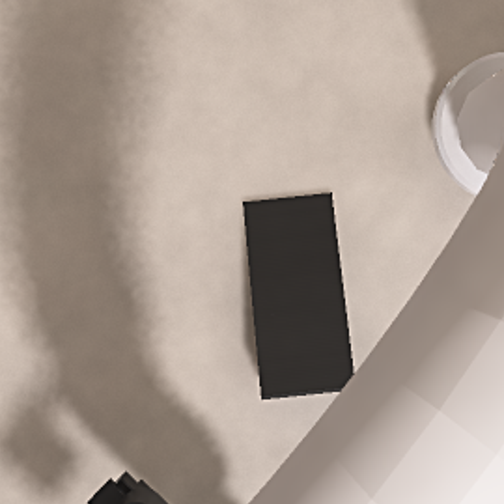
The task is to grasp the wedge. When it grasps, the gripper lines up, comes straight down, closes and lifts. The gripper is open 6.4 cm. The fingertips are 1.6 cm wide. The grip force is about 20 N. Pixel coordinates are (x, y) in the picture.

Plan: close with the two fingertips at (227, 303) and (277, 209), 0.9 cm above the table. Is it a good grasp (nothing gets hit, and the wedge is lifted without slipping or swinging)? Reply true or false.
false
